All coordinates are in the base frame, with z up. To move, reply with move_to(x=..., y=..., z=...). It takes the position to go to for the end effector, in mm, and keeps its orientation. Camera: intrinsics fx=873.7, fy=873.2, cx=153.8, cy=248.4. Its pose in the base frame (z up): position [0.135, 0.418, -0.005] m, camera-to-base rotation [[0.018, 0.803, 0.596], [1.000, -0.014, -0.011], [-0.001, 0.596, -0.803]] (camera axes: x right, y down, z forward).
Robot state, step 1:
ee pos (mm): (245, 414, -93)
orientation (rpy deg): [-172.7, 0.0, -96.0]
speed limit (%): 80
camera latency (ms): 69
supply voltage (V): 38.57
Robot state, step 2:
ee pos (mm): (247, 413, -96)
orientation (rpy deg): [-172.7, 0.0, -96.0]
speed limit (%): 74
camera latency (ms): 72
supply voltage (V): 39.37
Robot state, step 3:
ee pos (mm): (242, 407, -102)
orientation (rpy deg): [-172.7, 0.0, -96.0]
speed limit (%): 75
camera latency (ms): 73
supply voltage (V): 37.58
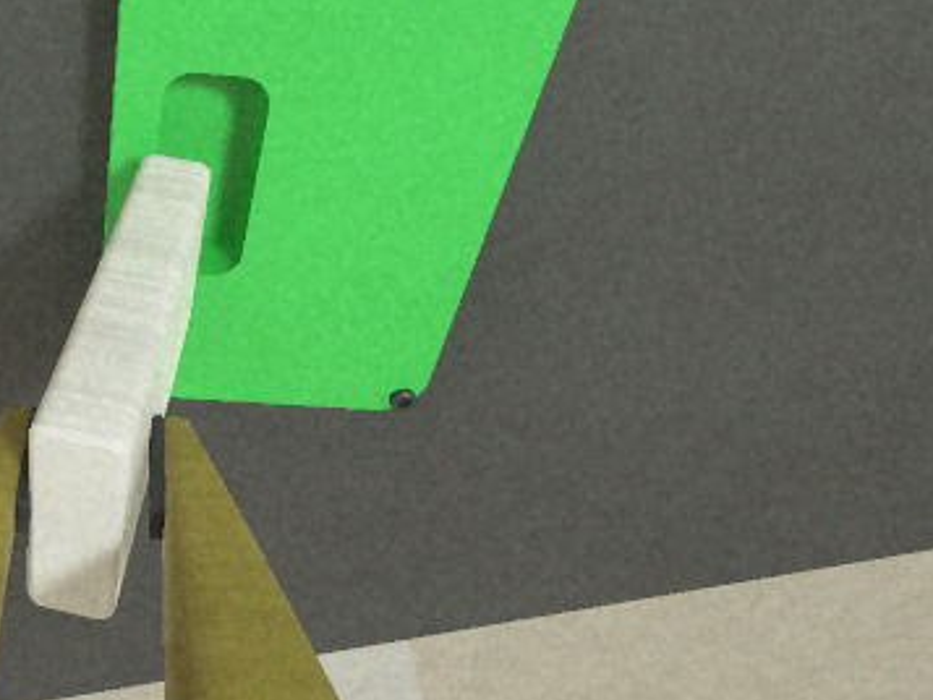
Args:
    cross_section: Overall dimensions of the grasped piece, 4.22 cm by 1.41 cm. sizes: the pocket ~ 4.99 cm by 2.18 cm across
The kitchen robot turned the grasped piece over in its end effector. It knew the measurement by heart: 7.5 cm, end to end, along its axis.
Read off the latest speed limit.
75%
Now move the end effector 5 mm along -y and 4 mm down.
move_to(x=242, y=402, z=-106)
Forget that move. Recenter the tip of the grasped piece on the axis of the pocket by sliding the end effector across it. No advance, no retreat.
move_to(x=232, y=415, z=-102)
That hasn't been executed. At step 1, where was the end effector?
(245, 414, -93)
